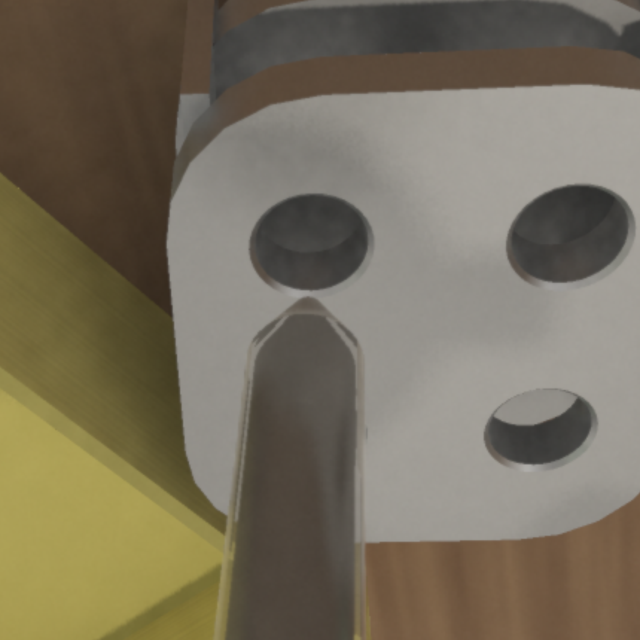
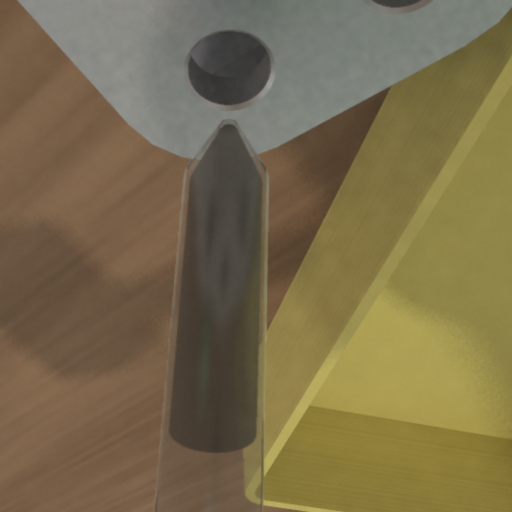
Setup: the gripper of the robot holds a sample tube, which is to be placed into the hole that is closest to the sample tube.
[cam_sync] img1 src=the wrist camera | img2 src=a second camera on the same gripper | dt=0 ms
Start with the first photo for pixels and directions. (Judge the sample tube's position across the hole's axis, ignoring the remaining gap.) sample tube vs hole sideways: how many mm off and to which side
1 mm, left
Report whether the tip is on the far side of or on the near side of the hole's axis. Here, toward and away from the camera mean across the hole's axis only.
near side
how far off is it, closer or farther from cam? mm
closer, 1 mm
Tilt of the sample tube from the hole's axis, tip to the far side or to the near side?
far side
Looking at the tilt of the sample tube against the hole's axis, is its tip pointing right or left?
right
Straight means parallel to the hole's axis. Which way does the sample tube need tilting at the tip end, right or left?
Left
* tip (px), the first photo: [308, 308]
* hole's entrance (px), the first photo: [311, 247]
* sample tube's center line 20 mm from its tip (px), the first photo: [301, 428]
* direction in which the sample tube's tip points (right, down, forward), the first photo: [0.09, -0.64, 0.77]
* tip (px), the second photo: [229, 126]
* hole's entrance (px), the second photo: [229, 72]
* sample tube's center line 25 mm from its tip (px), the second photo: [221, 270]
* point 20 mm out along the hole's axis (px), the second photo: [231, 161]
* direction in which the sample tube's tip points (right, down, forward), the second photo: [0.07, -0.84, 0.53]
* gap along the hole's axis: 11 mm
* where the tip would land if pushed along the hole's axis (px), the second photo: [227, 77]
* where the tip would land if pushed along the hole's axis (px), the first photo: [305, 242]
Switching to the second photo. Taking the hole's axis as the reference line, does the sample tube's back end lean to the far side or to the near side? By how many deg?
6° to the far side
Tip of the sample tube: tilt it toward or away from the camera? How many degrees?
Away, 6°
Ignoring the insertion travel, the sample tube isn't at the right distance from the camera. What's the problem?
It's too far from the camera.
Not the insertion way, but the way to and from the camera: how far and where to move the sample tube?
1 mm closer to the camera
